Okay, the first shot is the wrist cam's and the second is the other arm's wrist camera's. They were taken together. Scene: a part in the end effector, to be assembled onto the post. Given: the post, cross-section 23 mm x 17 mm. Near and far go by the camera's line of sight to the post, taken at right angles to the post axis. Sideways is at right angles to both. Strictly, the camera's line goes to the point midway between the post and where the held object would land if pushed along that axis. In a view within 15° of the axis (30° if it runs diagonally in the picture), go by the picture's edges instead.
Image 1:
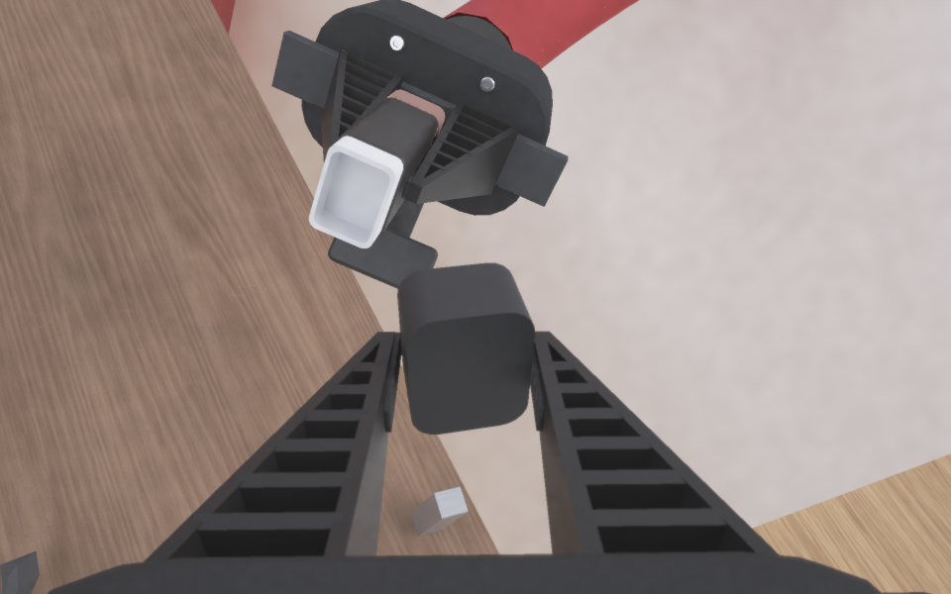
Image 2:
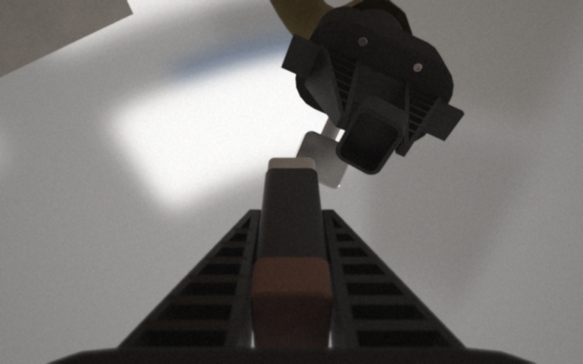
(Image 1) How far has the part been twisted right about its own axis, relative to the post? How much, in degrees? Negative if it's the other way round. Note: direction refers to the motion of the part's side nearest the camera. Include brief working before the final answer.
Across its leading end, its midline runs from [399, 330] to [511, 317]
Matched to the post, that would run from [402, 313] to [506, 333]
So it's rolled about 22° left
=> -22
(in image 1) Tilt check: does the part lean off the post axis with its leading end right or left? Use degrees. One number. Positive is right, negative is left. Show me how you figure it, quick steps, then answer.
Leading end at [456, 323]
10 mm back along its center line: [465, 356]
If it were straight, that would be at [448, 350]
The difference has a component of 18.3 px right
At about 5.16 px/mm, that's 18.3 / 5.16 = 3.5 mm
Its back end leans asin(3.5 / 10) = 20° that way, so its leading end points left
=> -20
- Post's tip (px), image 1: [350, 198]
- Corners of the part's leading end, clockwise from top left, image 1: [395, 271], [514, 259], [507, 368], [403, 381]
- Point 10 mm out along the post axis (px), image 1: [337, 214]
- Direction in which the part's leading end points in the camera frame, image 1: [-0.20, -0.60, 0.78]
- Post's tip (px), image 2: [291, 184]
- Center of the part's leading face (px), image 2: [367, 143]
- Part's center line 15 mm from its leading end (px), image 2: [373, 129]
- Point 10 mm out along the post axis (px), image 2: [291, 170]
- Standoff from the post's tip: 30.9 mm
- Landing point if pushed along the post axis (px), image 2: [381, 180]
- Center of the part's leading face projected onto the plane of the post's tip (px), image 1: [476, 259]
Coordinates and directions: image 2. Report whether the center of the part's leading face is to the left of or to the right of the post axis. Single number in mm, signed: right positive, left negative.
33.3
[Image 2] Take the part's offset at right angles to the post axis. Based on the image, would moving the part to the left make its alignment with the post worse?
No
